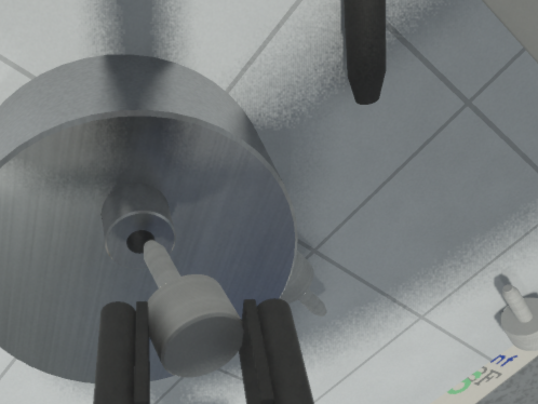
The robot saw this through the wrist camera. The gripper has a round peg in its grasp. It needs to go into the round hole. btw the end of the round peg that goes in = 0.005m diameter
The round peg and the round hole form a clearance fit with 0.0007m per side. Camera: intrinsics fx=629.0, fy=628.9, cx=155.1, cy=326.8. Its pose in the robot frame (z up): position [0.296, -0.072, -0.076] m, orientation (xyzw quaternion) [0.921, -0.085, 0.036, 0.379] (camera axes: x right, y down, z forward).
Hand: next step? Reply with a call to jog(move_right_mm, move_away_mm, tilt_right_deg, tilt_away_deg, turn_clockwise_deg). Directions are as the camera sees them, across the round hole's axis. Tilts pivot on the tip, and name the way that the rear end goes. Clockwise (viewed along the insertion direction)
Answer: jog(-1.8, 1.4, -11, -3, 0)
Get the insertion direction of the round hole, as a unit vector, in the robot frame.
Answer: [0.00, 0.00, -1.00]
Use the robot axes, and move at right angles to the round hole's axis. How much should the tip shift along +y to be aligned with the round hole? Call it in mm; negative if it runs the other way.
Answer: -1
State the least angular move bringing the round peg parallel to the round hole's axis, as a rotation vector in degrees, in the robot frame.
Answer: [-3, -11, 0]
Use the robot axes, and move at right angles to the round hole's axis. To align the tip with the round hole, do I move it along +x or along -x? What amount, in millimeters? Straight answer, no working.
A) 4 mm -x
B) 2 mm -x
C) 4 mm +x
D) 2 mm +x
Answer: B
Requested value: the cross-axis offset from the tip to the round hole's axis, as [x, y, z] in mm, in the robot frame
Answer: [-1.8, -1.5, 0.0]
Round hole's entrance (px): [140, 242]
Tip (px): [150, 245]
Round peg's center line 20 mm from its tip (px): [183, 308]
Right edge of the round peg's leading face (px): [156, 243]
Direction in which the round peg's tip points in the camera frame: [-0.32, -0.68, 0.66]
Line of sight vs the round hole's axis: 37°
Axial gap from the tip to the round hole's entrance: 4 mm
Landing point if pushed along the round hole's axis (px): [148, 235]
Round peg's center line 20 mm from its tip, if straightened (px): [163, 309]
